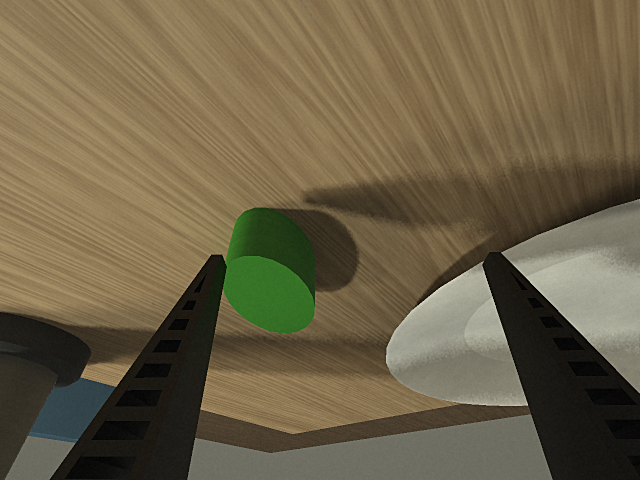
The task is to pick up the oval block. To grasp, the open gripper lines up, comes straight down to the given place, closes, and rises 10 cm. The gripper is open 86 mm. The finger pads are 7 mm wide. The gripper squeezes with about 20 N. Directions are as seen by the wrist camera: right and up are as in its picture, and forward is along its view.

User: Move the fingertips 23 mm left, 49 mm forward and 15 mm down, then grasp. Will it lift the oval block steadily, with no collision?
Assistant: Yes

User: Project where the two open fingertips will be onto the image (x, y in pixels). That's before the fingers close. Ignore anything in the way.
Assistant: (206, 285) and (384, 284)

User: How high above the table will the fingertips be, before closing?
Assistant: 13 mm
